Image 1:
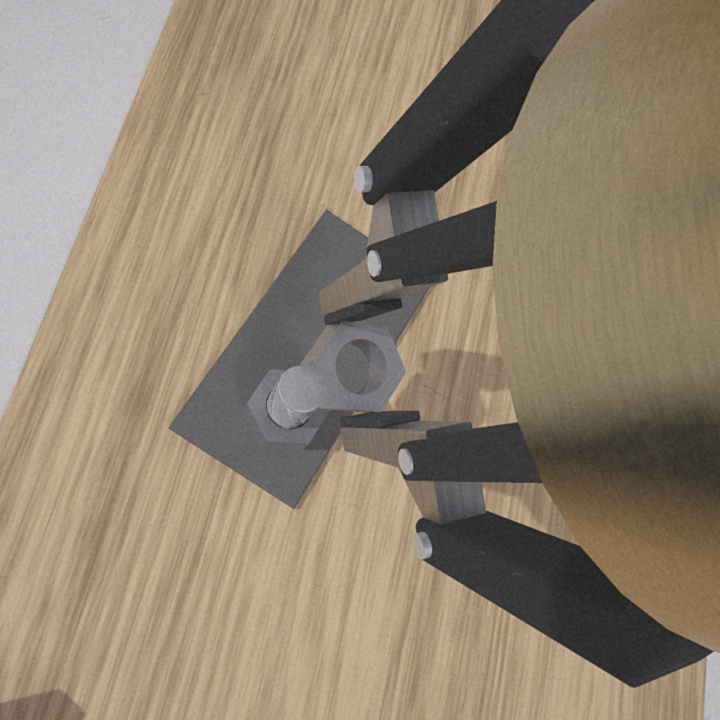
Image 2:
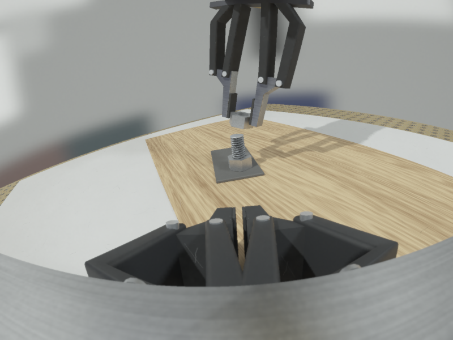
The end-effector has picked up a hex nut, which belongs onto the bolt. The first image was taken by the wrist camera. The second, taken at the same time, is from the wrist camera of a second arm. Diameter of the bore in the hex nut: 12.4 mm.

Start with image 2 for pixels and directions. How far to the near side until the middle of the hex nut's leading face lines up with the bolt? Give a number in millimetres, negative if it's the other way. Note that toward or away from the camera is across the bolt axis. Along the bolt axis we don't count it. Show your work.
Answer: Image 2: bottom at [240, 125], bolt at [236, 135]
Image 1: bottom at [344, 369], bolt at [302, 388]
Let g be the gap along the axis, d the offset away from image 2's camera, and s the offset to the right in image 2
s ≈ 4.6 mm
In image 2 it looks 8.1 mm out along the axis: 0.97 g + 0.25 d = 8.1
In image 1 it looks 9.4 mm out along the axis: 0.31 g + 0.95 d - 0.09 s = 9.4
Solving: g = 6.2 mm, d = 8.3 mm
=> +8.3

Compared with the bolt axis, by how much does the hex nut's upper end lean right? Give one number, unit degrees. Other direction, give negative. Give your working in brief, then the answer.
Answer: Bottom at [240, 125]
10 mm back along its center line: [242, 114]
If it were straight, that would be at [239, 114]
The difference has a component of 2.8 px right
At about 1.16 px/mm, that's 2.8 / 1.16 = 2.4 mm
Its upper end leans asin(2.4 / 10) = 14° that way, so its bottom points left
=> +14

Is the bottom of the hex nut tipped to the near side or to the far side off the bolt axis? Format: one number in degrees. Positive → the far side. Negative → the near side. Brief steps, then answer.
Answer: If it were straight, the hex nut would be seen about 78° from end-on
It's seen about 74° from end-on
Its upper end leans 78 - 74 = 4° to the near side, so its bottom points to the far side
=> +4
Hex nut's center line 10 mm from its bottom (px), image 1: [361, 366]
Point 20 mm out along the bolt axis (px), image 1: [319, 364]
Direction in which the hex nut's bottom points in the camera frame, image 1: [-0.38, 0.07, 0.92]
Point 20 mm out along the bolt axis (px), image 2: [233, 112]
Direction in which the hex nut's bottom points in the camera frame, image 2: [-0.11, 0.88, 0.46]
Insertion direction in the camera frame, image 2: [0.13, 0.91, 0.39]
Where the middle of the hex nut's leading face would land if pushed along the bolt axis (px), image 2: [241, 132]
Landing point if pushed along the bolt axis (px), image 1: [338, 376]

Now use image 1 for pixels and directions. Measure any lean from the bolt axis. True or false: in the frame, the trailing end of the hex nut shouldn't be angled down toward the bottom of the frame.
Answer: True

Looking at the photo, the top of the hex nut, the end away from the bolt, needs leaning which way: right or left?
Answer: left

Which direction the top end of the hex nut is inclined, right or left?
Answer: It is inclined to the right.
